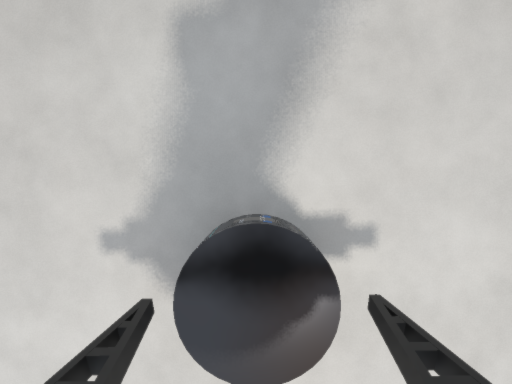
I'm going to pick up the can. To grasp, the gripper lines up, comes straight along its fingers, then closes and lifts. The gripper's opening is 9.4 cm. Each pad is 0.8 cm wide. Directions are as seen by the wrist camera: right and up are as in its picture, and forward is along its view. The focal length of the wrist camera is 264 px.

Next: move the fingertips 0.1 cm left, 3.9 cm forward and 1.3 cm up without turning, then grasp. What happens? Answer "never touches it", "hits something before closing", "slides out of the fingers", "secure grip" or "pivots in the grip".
secure grip
